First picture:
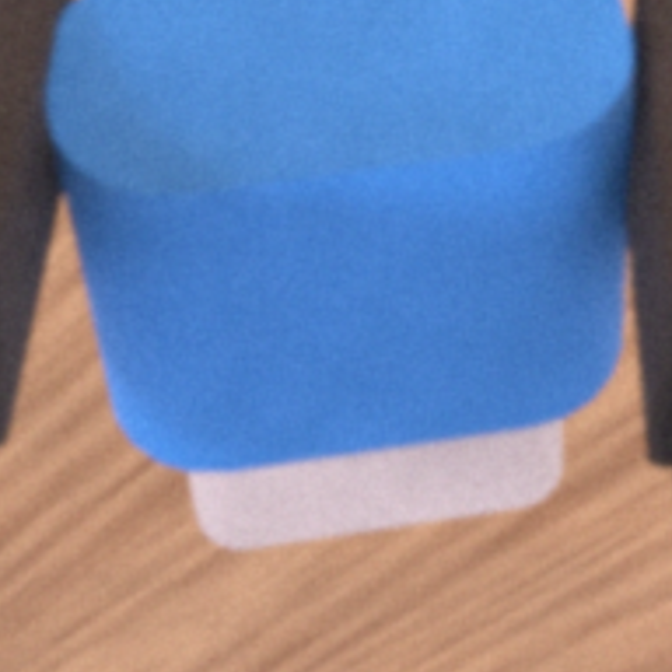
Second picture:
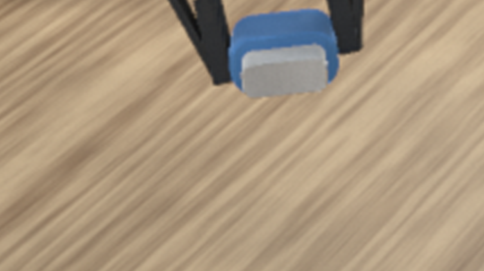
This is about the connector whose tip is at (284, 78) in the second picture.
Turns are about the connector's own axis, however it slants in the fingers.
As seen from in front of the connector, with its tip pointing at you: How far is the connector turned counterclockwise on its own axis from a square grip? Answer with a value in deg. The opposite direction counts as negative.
-9

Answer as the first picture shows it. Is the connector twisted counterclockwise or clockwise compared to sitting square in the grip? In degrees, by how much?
Counterclockwise, 9 degrees

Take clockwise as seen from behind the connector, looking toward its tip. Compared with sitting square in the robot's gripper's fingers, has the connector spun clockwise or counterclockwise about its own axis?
Counterclockwise

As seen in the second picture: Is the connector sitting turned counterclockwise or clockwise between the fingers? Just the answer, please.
Clockwise
